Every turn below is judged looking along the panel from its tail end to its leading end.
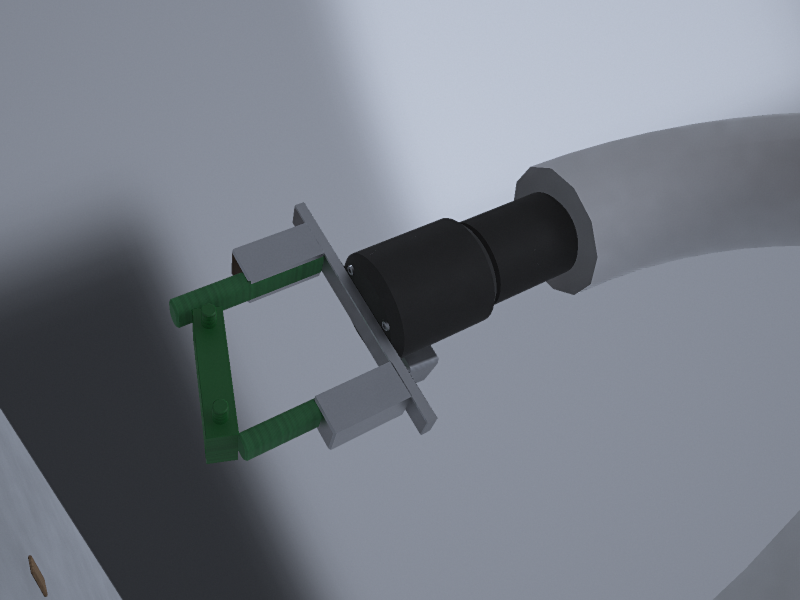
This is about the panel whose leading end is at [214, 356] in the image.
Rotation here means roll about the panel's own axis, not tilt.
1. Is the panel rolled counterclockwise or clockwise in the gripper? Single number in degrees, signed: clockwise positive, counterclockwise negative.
-18
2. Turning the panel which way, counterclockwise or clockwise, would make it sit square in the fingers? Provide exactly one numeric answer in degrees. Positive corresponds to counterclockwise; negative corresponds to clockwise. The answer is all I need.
-18
